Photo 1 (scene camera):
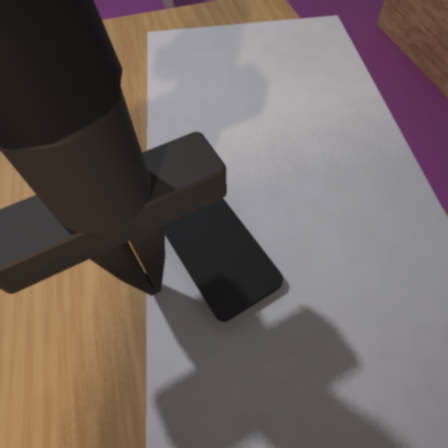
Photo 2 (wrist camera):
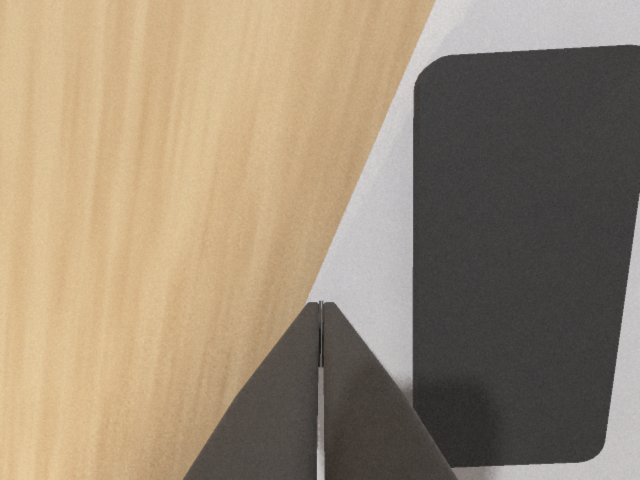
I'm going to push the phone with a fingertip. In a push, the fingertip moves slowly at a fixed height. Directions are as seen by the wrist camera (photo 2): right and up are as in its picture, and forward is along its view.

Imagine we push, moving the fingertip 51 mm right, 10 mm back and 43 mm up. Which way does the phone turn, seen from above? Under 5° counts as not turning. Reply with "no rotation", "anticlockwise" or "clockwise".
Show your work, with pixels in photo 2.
The push goes from [321, 321] to [470, 203].
In photo 2, it goes mostly right.
The center of mass is at [516, 280].
The push's line passes above the center of mass.
Pushing right, above the center of mass, turns it clockwise.
Answer: clockwise
